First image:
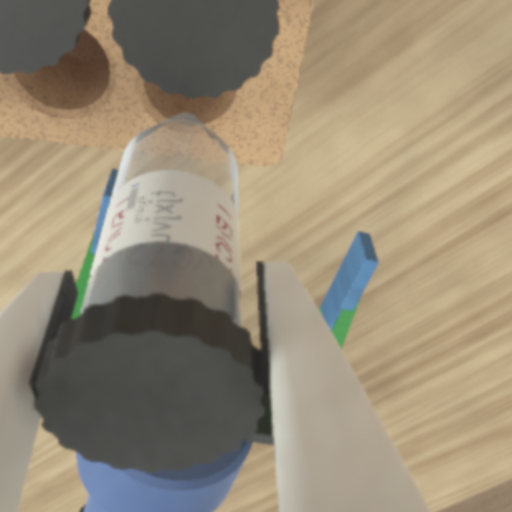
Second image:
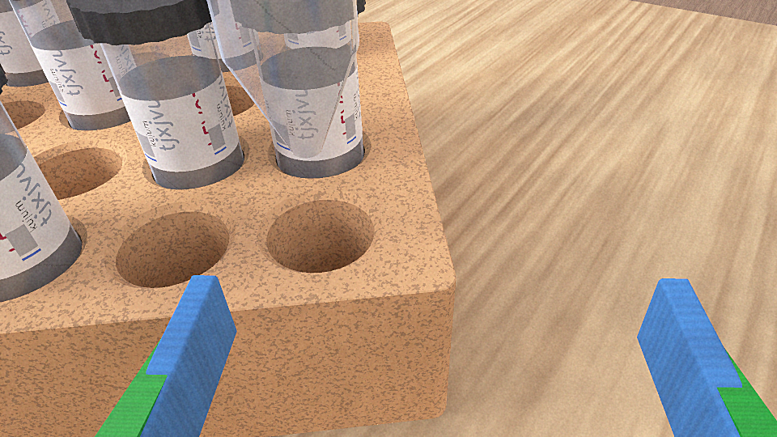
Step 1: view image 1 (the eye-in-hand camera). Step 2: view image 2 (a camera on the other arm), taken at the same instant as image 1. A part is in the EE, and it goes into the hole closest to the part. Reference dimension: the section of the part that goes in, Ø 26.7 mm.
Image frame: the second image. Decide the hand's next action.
It's lined up and straight, so slide it straight in.
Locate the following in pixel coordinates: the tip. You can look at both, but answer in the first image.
(185, 123)
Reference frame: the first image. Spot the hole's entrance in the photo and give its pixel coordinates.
(190, 86)
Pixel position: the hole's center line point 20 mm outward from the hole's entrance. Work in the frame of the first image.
(186, 119)
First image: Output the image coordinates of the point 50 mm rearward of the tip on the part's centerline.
(171, 245)
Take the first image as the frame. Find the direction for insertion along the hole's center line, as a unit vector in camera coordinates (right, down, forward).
[-0.07, -0.59, 0.81]
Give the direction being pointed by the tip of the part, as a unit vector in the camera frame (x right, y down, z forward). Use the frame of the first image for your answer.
[-0.07, -0.59, 0.81]
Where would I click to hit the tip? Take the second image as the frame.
(307, 149)
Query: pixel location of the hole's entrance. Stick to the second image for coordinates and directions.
(319, 227)
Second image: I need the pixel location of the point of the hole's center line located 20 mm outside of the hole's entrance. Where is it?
(309, 162)
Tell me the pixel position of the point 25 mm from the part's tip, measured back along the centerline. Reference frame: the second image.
(290, 40)
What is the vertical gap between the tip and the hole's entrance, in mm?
23.3 mm
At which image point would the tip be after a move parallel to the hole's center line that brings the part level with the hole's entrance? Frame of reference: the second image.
(319, 226)
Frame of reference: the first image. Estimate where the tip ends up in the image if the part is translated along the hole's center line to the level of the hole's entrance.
(190, 85)
